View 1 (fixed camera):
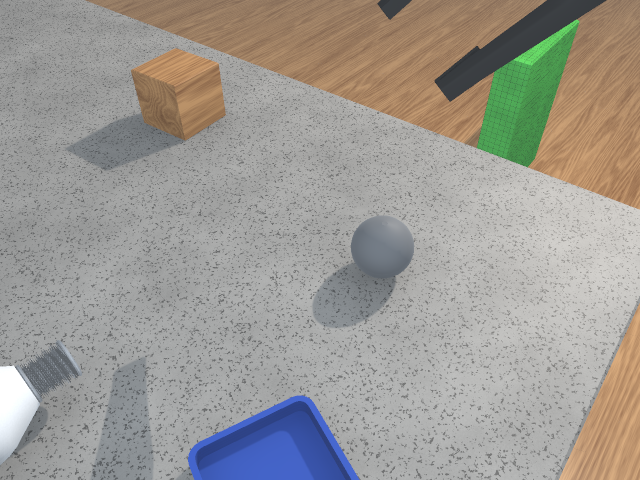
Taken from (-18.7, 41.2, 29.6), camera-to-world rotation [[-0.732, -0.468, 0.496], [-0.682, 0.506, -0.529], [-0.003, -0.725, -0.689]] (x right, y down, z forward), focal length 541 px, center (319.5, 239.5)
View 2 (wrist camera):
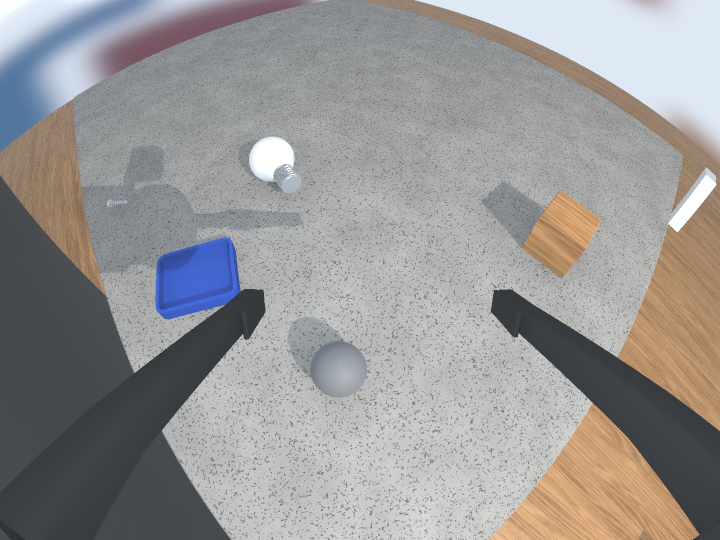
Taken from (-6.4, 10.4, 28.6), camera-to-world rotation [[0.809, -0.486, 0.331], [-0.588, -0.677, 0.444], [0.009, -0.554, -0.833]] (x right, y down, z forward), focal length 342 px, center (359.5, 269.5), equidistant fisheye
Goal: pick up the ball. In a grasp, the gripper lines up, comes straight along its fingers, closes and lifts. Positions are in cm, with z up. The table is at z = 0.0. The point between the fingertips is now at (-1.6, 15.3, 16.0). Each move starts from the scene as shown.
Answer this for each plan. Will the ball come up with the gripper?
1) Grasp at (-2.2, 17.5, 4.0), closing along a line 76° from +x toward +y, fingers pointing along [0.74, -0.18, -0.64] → No
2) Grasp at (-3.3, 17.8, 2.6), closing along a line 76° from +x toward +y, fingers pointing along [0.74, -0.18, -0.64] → Yes
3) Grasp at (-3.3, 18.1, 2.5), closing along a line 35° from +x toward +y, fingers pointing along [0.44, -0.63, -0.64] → Yes
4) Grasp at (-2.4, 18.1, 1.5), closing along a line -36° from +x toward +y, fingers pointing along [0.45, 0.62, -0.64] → Yes
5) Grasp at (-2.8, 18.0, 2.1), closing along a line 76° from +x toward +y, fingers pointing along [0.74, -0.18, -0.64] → Yes
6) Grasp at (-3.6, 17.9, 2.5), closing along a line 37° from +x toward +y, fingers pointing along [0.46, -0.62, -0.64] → Yes
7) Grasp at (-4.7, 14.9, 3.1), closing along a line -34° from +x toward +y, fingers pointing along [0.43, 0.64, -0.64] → No
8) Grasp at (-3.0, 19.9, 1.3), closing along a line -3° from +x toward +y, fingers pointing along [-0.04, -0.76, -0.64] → No
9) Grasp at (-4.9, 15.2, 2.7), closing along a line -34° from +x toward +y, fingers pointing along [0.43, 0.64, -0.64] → No
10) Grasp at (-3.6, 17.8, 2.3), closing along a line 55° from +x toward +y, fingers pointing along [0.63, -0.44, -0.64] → Yes
